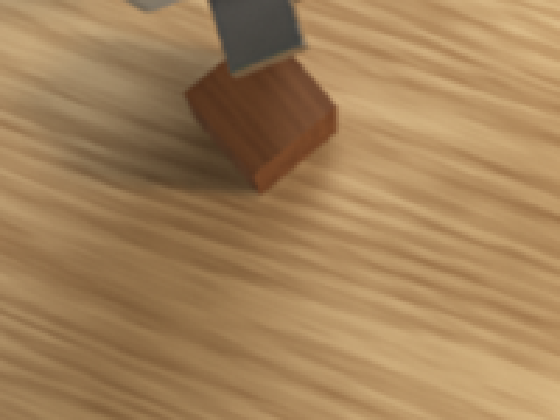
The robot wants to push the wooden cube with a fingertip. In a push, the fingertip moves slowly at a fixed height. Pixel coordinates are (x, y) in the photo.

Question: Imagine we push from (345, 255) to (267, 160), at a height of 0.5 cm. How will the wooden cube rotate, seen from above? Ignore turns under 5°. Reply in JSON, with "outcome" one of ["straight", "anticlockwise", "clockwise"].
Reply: {"outcome": "clockwise"}
